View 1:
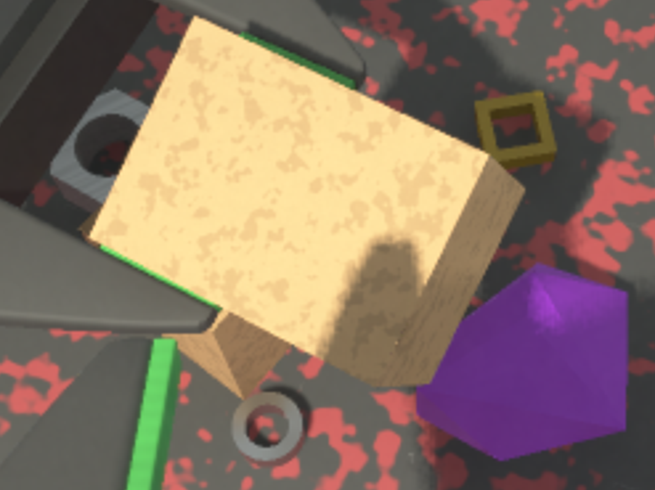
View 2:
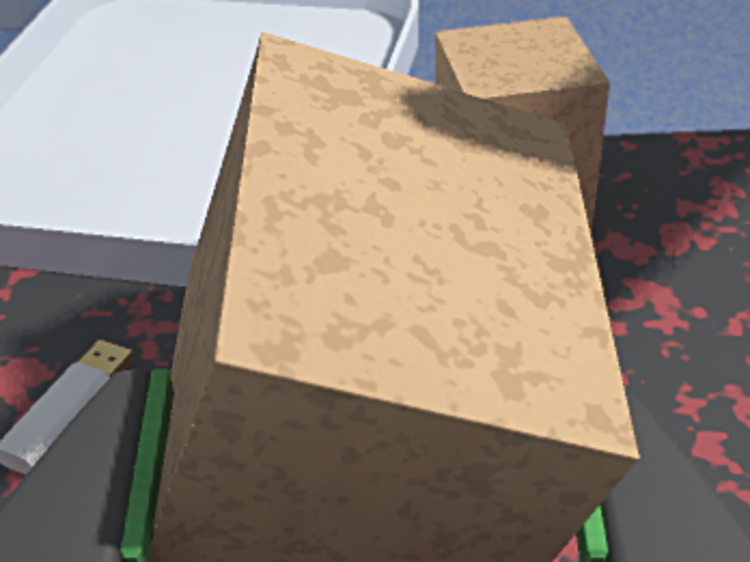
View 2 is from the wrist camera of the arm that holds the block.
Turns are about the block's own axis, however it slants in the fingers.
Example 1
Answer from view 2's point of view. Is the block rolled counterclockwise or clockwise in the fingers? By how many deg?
19 degrees clockwise
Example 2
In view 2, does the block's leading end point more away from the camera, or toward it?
Away
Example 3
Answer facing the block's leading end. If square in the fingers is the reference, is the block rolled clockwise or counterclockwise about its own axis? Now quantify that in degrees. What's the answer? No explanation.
19 degrees counterclockwise
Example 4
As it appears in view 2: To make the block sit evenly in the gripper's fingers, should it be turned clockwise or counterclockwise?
Counterclockwise
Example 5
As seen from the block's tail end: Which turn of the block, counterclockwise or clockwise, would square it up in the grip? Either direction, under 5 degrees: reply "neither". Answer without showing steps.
Counterclockwise
